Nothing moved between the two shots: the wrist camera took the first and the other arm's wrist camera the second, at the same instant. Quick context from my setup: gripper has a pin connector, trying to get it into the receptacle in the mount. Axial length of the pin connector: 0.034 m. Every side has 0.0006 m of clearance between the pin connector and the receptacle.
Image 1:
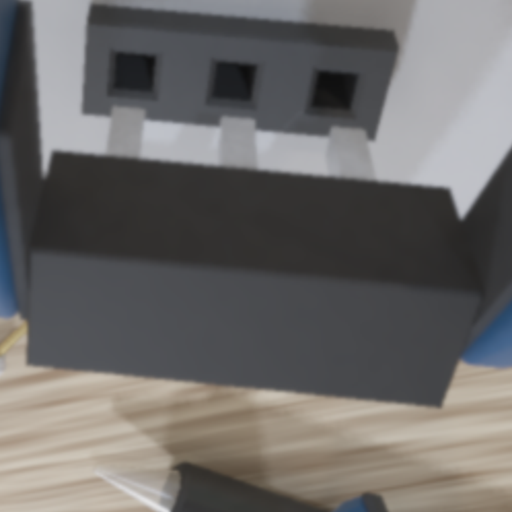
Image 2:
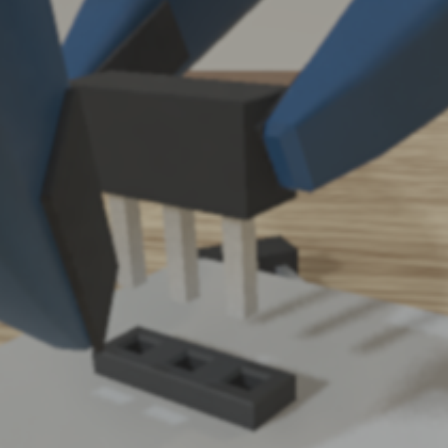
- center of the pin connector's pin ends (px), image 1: (235, 132)
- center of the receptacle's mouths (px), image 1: (234, 84)
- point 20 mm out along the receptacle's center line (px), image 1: (237, 171)
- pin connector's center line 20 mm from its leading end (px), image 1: (239, 236)
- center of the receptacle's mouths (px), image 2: (189, 360)
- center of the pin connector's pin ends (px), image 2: (185, 297)
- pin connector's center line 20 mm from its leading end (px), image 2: (176, 180)
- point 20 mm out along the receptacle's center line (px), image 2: (181, 251)
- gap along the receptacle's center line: 11.8 mm
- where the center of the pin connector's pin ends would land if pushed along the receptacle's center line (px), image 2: (189, 360)
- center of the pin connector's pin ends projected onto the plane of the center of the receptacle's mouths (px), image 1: (234, 83)
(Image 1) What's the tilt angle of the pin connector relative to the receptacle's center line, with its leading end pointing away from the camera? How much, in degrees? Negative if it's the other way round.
0
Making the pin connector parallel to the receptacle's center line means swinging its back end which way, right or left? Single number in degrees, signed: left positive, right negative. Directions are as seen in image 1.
0
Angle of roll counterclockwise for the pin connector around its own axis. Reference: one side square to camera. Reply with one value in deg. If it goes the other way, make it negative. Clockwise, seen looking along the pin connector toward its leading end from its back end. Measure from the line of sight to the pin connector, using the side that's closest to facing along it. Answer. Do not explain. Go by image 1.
-10
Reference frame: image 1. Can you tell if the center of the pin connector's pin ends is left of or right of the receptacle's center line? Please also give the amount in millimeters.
0.0 mm
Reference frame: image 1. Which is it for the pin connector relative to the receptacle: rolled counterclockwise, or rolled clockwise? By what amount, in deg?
0°
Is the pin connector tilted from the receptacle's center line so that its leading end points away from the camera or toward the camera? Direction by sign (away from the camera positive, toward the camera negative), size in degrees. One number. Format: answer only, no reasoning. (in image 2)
0
